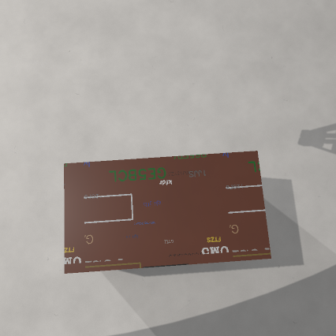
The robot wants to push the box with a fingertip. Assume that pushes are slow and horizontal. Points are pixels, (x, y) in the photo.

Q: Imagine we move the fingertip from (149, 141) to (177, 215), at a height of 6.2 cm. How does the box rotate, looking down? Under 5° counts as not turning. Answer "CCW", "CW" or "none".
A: CW
